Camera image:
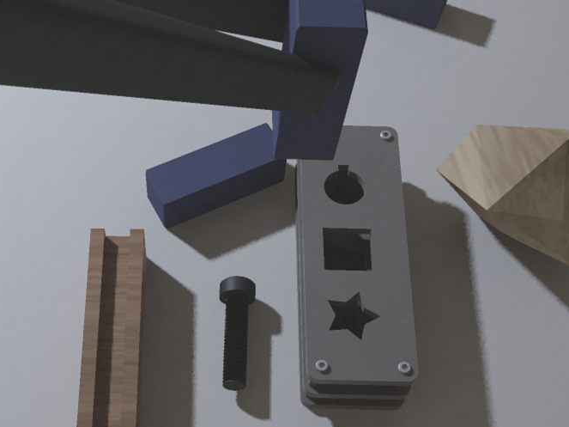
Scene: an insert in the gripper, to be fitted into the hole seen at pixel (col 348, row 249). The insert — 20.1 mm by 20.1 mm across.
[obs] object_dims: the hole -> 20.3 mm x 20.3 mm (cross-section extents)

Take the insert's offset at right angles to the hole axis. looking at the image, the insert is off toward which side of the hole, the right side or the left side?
the left side
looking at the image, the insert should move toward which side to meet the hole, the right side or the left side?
the right side
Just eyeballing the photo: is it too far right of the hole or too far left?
It's too far left.
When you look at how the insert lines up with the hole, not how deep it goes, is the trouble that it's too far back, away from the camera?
No
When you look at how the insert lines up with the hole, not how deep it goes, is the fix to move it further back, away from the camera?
Yes
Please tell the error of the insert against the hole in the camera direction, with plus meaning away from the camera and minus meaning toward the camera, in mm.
-7.6 mm
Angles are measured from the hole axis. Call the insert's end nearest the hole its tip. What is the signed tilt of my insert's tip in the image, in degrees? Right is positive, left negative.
-2°
